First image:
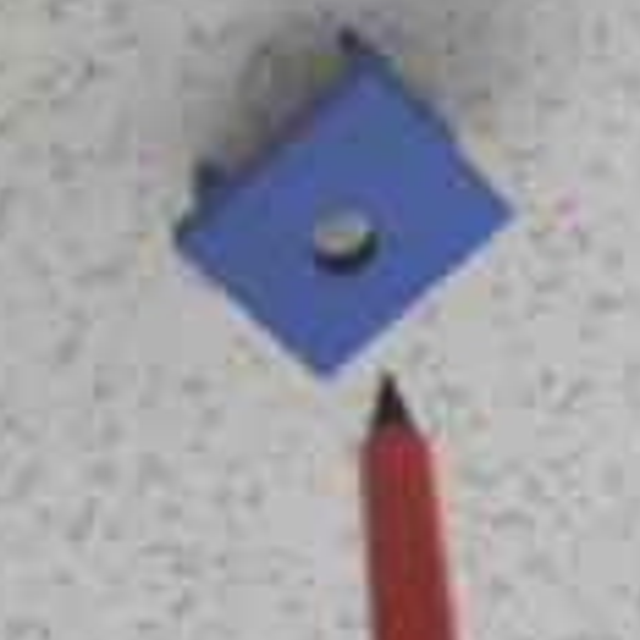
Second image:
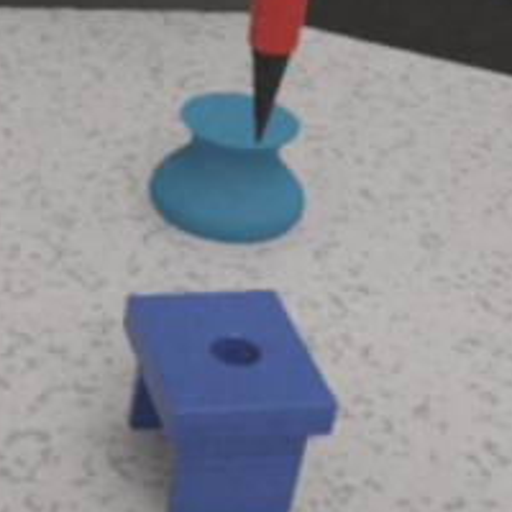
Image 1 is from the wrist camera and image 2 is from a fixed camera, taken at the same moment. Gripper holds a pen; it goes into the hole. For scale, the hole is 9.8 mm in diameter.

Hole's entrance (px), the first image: (344, 245)
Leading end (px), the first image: (386, 371)
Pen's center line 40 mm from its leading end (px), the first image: (405, 557)
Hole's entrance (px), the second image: (235, 349)
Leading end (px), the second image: (257, 142)
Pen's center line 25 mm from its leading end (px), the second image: (277, 14)
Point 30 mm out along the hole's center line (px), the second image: (261, 216)
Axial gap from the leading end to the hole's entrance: 43.9 mm
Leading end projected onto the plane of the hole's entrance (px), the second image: (219, 343)
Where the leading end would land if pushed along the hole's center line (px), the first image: (343, 223)

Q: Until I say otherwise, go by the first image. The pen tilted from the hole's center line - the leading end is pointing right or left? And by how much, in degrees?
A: Right, 5°

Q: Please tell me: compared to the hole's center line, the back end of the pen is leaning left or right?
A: Left

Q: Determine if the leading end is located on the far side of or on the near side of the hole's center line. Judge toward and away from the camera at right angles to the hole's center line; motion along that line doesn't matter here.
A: Near side

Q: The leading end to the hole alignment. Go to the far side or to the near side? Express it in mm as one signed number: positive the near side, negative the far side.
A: -3.2

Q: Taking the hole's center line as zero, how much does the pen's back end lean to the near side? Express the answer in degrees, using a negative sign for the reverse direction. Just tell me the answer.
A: 1

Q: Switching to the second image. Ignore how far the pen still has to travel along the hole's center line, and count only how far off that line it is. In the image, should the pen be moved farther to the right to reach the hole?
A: Yes

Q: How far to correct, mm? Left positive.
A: -3.1 mm
